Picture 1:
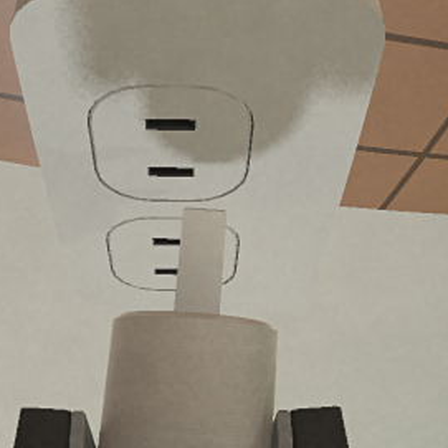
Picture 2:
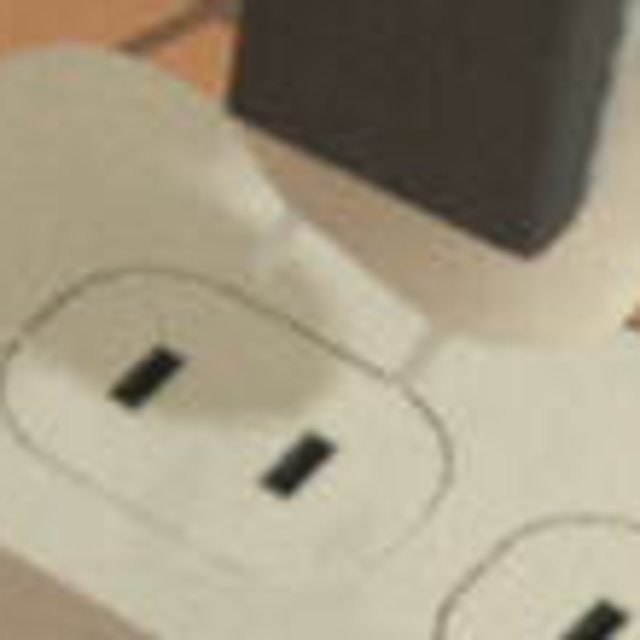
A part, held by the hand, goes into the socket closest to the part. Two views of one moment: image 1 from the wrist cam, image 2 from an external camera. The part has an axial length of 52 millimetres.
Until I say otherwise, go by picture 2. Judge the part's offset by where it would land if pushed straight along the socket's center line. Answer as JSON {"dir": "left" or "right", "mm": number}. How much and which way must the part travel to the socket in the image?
{"dir": "left", "mm": 6.3}
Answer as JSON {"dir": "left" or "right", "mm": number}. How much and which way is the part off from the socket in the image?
{"dir": "right", "mm": 6.3}
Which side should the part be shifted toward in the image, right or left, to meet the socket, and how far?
Left, 6.3 mm
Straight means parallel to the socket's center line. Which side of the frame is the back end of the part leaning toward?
Right
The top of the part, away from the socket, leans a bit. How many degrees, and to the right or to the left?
12° to the right
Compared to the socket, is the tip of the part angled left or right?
Left.
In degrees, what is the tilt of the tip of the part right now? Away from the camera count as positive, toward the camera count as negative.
+9°
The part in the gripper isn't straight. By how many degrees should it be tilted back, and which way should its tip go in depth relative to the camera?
9°, tip toward the camera
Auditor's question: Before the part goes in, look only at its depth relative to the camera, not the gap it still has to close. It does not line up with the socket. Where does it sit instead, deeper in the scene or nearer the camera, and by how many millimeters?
Deeper in the scene, 3.2 mm
